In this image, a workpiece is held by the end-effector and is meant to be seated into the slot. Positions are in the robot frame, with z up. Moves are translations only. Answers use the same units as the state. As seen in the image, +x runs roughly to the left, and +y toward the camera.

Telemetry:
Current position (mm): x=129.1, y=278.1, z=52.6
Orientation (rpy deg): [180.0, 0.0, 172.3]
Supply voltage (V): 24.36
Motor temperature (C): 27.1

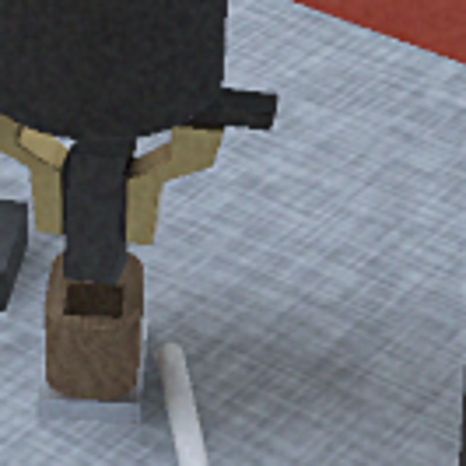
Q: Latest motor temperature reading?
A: 27.1 C
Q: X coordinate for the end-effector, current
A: 129.1 mm
